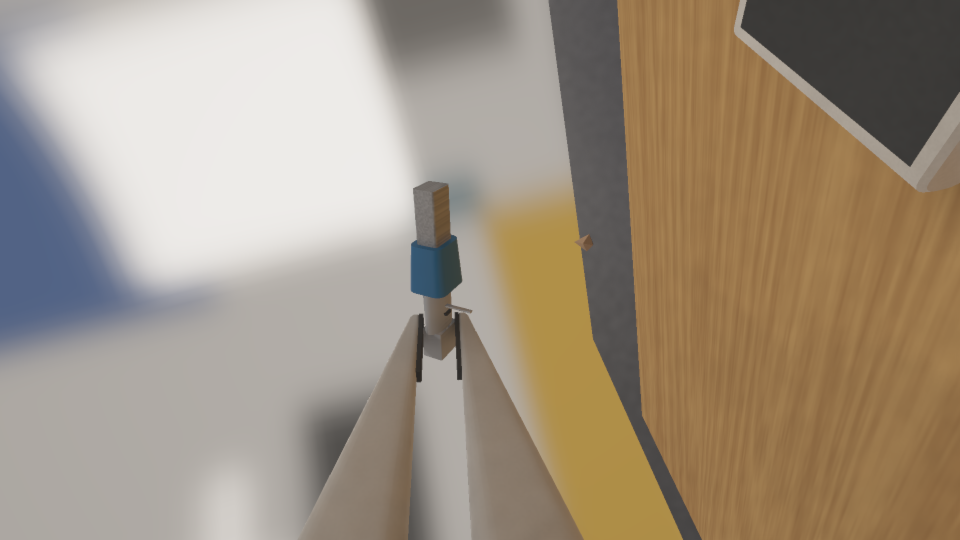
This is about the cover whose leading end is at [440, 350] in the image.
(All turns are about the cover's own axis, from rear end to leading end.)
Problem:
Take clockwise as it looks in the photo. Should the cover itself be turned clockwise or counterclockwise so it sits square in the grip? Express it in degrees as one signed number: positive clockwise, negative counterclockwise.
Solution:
-31.1
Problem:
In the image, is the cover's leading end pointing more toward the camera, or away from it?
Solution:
away
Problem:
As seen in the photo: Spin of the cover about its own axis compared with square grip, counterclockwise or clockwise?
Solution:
clockwise
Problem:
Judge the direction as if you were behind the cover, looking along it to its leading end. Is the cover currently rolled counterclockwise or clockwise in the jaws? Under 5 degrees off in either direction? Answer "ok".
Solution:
clockwise
